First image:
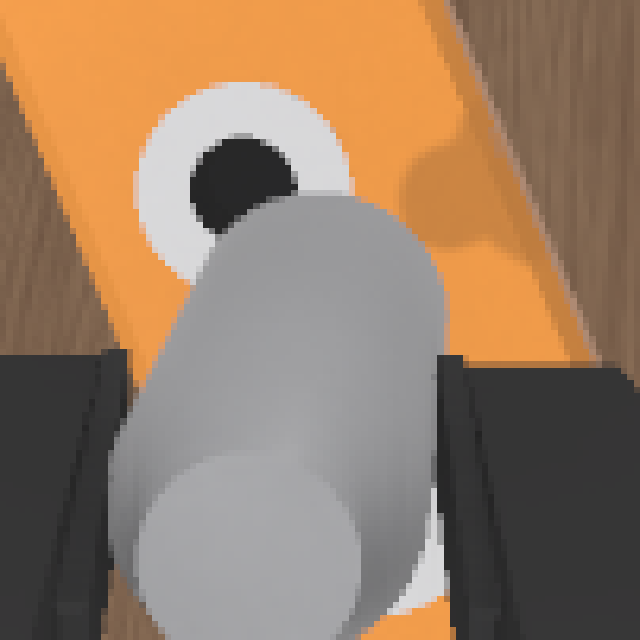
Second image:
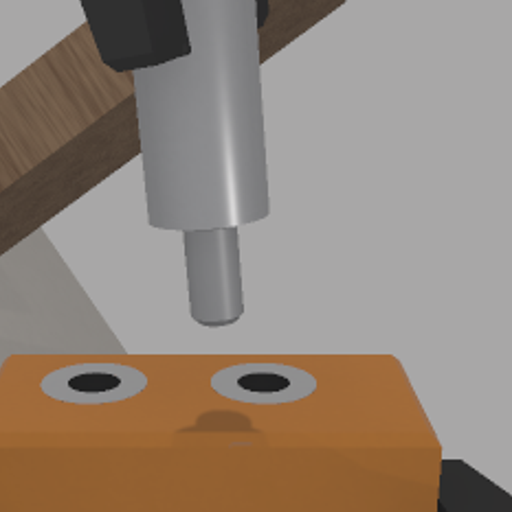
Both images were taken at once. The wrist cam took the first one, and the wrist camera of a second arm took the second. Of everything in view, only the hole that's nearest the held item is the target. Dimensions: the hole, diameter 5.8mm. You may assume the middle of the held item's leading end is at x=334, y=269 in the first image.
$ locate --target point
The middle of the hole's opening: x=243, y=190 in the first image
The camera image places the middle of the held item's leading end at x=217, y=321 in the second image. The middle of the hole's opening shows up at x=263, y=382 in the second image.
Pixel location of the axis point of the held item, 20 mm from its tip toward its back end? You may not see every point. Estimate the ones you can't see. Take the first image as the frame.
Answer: x=306, y=364

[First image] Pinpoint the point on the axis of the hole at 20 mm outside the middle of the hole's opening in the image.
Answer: x=206, y=228

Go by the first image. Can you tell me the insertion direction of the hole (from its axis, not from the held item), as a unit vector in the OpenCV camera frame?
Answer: [0.05, -0.02, 1.00]

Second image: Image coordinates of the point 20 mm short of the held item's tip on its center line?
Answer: x=201, y=126

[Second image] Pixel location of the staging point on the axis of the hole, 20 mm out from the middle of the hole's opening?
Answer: x=267, y=203

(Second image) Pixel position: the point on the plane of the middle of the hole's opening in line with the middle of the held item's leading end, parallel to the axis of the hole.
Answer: x=217, y=396

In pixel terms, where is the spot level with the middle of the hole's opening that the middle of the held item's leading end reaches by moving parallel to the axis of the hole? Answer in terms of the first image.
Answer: x=343, y=251

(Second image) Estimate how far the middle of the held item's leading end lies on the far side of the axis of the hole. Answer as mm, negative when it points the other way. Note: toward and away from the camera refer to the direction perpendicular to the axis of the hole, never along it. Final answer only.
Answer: -3.9

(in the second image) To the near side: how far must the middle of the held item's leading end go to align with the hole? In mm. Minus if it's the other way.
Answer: -3.9

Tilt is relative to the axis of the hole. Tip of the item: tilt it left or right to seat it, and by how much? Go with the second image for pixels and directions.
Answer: Left by 5°

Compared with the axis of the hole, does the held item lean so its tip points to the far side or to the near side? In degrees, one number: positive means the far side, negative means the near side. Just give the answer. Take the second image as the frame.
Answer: -2

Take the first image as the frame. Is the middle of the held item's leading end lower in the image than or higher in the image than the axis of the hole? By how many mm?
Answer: Lower, 3.3 mm

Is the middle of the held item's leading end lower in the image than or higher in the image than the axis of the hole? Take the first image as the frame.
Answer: Lower
